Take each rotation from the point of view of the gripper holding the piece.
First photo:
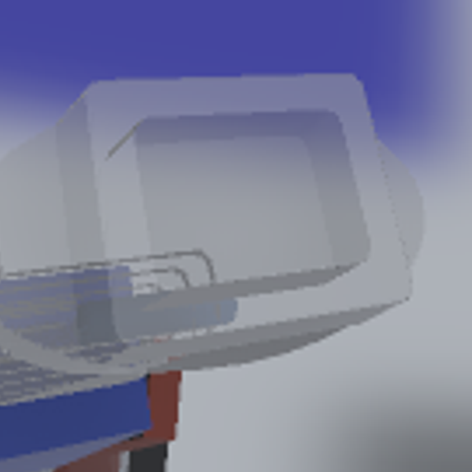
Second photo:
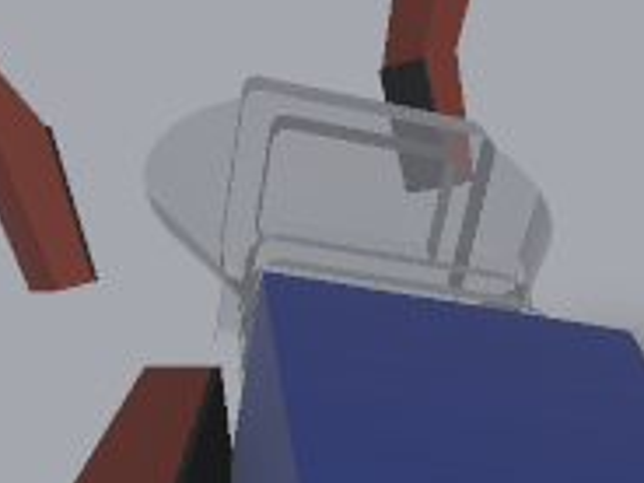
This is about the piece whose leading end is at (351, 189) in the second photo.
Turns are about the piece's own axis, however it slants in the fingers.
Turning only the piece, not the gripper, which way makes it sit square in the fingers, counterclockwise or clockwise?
counterclockwise
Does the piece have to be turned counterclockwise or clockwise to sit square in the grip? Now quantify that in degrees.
counterclockwise, 13 degrees
